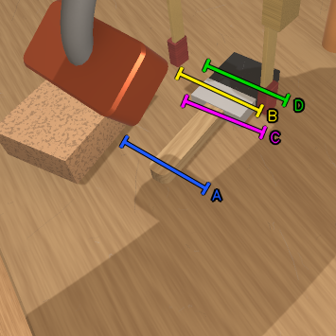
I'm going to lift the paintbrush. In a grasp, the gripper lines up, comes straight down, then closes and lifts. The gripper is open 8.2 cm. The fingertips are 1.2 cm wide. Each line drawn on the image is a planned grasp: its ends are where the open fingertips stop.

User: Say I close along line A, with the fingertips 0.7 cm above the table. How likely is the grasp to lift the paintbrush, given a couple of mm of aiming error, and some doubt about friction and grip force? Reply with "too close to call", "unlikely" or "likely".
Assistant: likely
